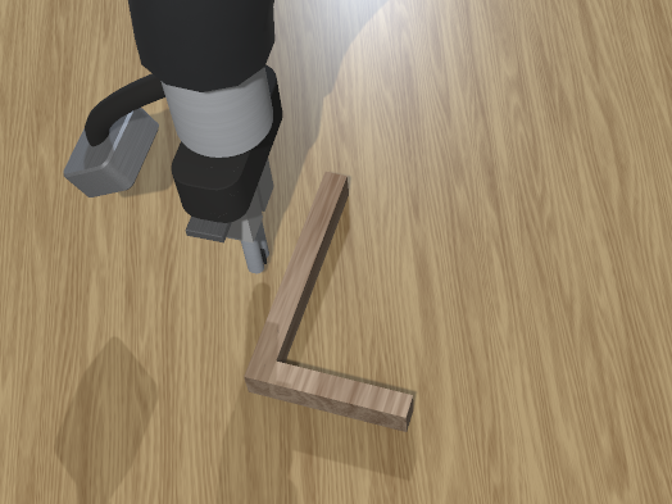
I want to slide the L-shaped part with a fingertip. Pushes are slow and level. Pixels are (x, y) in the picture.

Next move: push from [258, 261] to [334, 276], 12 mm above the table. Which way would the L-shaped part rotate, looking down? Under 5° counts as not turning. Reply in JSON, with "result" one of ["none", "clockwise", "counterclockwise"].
{"result": "clockwise"}
